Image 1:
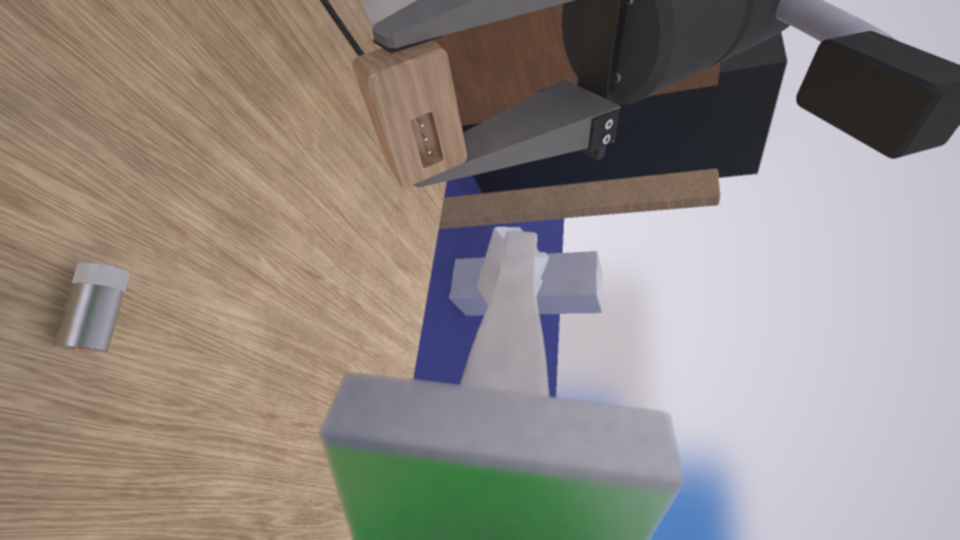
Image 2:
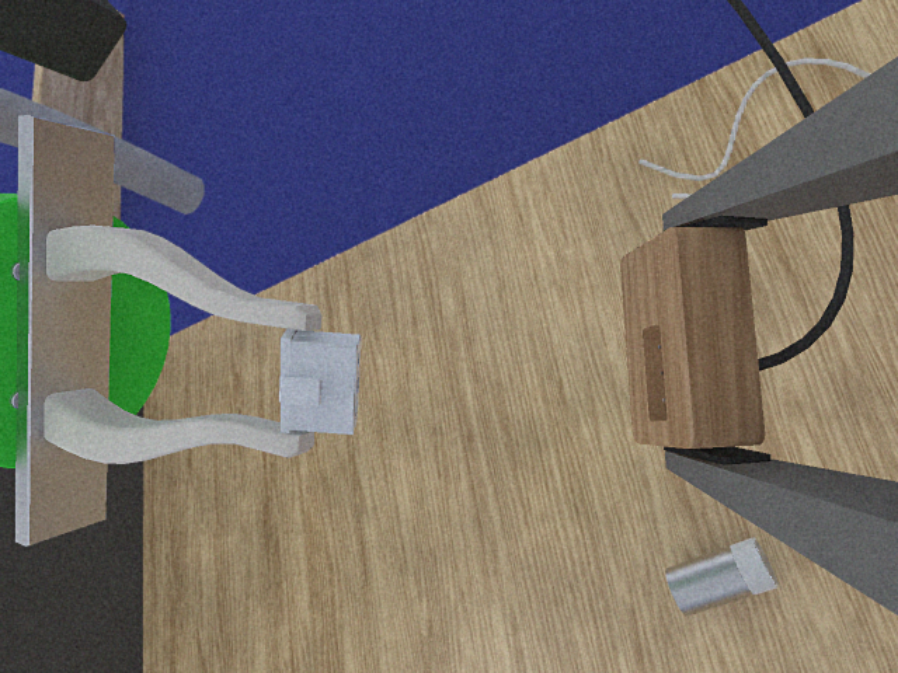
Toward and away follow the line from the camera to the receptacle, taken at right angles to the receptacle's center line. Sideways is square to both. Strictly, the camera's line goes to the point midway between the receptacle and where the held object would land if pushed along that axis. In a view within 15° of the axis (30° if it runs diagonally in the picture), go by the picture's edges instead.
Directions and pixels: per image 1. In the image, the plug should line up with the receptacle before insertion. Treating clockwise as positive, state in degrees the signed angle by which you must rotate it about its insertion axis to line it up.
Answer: -27°
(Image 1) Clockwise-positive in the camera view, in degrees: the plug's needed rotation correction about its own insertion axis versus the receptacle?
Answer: -27°
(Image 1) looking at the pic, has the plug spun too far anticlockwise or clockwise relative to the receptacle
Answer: clockwise
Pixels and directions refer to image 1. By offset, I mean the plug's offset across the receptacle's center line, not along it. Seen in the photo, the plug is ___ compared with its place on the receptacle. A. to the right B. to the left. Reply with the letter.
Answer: B
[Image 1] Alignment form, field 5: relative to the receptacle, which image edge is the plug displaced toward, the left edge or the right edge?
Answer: Left edge
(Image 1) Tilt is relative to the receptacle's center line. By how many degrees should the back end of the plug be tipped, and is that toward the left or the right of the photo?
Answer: 2°, toward the right.
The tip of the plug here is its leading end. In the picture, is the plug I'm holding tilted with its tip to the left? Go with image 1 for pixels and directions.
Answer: No
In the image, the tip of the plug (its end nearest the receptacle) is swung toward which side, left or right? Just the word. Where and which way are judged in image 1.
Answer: right
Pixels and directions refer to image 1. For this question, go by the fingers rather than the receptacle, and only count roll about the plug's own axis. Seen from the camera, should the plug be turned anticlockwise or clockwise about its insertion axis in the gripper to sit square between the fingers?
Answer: Anticlockwise
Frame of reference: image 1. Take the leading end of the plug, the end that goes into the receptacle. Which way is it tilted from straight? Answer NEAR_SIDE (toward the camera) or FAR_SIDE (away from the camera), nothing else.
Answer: FAR_SIDE
